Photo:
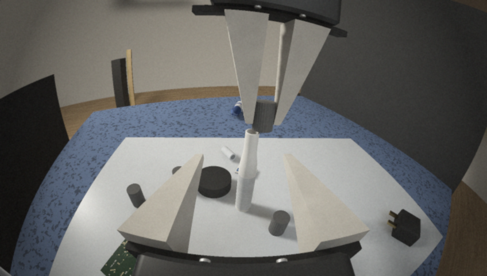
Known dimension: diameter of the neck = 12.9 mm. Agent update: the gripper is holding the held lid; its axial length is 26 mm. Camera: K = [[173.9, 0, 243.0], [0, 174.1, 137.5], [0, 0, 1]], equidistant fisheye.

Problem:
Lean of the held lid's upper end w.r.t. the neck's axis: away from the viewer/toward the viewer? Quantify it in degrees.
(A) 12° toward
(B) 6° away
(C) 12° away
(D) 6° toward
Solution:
B

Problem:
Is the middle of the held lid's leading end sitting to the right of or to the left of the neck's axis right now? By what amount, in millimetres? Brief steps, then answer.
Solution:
Leading end at (262, 129), neck at (252, 131)
Gap along the axis ≈ 2.6 mm
Pushed straight on, it lands at (261, 131)
Its miss has a component of 9.0 px to the right
Scale that way ≈ 1.09 px/mm
Offset = 9.0 / 1.09 = 8.3 mm
Answer: Right, 8.3 mm

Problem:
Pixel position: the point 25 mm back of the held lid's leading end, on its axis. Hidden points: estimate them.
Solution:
(264, 102)

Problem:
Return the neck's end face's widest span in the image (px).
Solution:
14 px

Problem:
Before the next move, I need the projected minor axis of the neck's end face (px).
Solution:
6 px

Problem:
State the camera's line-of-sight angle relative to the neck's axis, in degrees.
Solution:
64°

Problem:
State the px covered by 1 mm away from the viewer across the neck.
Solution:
0.5

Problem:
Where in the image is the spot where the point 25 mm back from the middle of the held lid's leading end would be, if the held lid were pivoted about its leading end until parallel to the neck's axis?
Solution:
(265, 103)
